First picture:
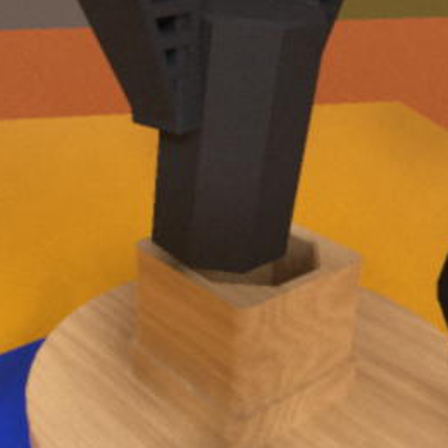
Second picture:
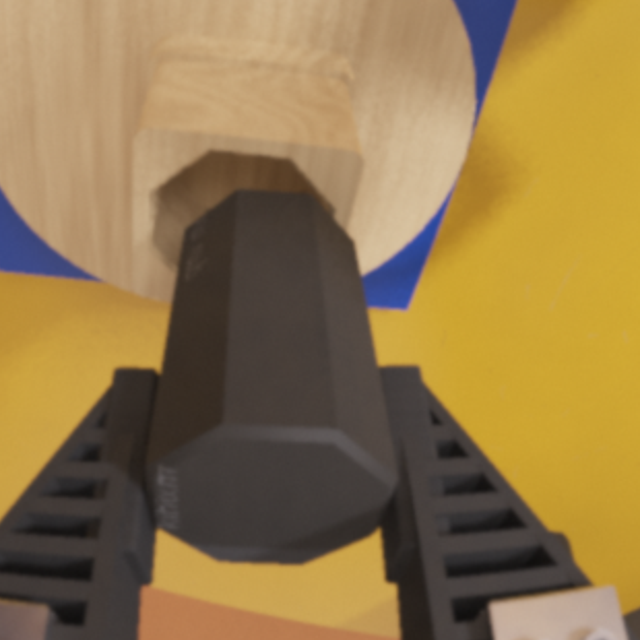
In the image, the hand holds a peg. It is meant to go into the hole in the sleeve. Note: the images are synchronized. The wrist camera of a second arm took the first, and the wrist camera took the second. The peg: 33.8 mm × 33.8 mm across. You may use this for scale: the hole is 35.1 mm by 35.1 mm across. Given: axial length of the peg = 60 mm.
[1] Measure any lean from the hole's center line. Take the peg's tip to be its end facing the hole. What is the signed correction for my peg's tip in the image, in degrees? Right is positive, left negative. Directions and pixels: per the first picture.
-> 4.7°

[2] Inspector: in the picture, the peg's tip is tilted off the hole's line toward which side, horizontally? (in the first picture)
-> Left

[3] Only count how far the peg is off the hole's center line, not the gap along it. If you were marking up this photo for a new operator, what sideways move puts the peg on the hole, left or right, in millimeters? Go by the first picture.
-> Right, 7.6 mm

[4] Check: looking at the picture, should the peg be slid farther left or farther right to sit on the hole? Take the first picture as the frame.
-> Farther right

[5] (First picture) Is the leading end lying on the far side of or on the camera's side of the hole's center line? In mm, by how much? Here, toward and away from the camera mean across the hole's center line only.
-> 1.1 mm to the camera's side

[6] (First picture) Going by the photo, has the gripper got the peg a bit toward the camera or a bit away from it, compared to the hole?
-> A bit toward the camera, 1.1 mm.

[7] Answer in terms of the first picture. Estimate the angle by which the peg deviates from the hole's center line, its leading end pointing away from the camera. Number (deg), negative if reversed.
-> 3.6

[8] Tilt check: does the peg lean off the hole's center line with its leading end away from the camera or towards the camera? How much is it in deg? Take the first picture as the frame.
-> 3.6 degrees away
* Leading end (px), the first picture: (218, 238)
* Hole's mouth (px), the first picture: (247, 249)
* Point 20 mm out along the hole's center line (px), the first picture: (251, 178)
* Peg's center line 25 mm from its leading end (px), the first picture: (229, 149)
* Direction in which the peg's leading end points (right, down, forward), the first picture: [-0.08, 0.86, 0.51]
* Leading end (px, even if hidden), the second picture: (267, 260)
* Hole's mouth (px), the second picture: (239, 230)
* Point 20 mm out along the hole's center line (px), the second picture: (236, 299)
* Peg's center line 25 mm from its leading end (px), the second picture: (267, 343)
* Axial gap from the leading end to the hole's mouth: 3.4 mm
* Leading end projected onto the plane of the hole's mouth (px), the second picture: (267, 249)
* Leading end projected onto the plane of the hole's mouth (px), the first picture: (218, 250)
